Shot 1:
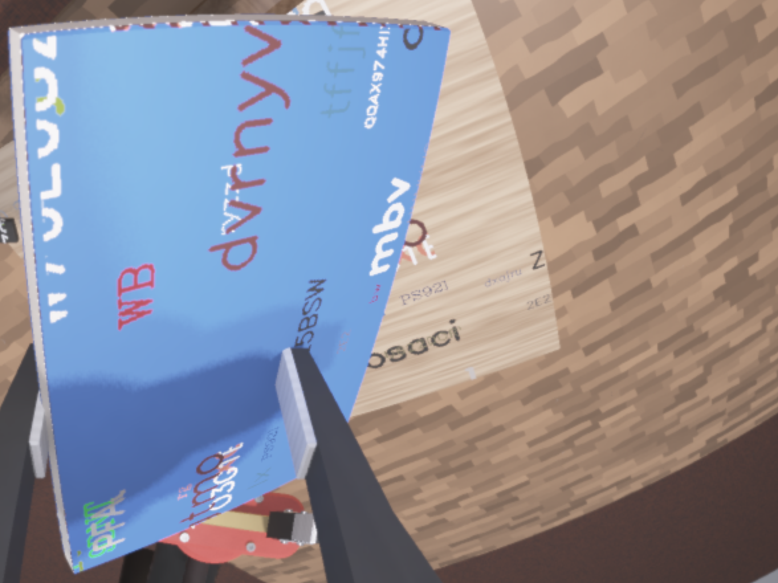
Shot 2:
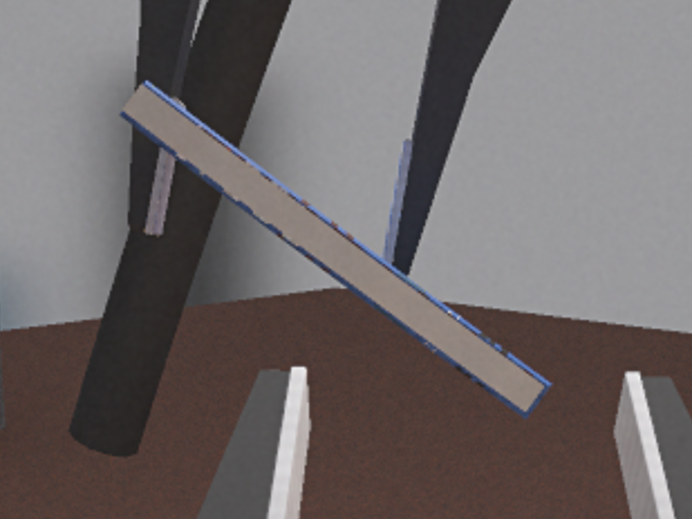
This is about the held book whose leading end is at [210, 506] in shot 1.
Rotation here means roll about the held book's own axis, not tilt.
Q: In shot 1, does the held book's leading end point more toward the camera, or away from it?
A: away
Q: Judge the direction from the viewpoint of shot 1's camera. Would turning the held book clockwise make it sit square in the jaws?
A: yes
